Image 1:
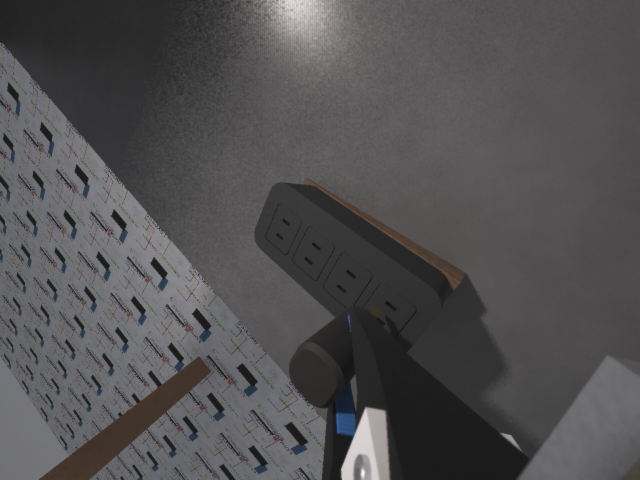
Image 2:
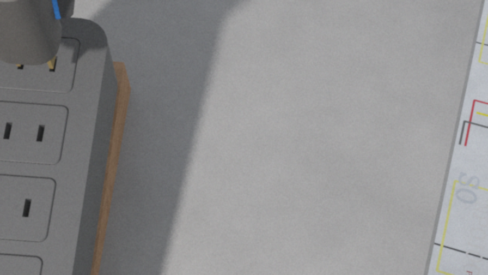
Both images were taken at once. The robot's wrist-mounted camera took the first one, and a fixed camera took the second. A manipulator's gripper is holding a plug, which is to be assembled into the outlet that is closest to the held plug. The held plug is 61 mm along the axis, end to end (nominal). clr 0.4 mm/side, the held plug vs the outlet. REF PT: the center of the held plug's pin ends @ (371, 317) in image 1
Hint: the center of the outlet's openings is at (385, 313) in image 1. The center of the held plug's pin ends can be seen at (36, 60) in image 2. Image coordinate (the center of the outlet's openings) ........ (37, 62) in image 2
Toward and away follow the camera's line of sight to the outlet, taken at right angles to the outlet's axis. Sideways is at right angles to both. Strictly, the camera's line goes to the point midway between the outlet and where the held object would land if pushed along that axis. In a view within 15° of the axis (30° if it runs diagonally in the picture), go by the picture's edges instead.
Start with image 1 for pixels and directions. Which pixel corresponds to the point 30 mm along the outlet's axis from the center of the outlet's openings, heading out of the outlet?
(365, 335)

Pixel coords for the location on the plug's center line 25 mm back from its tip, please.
(352, 336)

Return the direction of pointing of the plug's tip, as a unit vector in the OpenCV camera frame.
[0.54, -0.12, 0.83]

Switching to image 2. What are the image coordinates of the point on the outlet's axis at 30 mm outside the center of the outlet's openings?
(21, 23)

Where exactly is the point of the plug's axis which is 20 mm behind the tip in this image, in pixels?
(25, 34)

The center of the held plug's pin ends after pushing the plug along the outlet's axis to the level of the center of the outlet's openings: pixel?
(41, 72)

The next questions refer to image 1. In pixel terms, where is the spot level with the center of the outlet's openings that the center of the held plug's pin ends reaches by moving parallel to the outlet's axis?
(377, 311)

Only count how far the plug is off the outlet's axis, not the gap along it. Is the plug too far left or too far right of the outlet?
left

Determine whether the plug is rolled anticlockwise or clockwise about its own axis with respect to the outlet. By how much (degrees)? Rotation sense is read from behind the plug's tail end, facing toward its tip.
0 degrees

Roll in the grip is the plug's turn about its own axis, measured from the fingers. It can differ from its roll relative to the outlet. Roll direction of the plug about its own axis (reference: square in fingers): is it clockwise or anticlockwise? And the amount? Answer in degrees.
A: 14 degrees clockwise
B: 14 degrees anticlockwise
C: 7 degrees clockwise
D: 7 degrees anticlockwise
A

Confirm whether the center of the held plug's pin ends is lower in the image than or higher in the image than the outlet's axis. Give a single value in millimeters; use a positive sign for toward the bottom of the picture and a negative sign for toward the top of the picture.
0

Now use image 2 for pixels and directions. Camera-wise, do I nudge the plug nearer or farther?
farther

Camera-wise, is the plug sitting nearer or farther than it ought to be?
nearer
